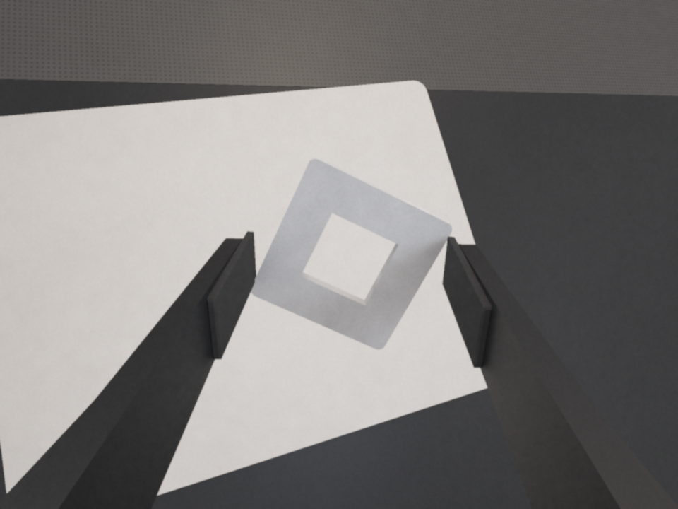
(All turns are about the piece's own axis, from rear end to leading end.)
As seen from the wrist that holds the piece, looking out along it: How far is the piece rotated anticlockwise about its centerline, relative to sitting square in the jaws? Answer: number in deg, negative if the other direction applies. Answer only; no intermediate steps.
-25
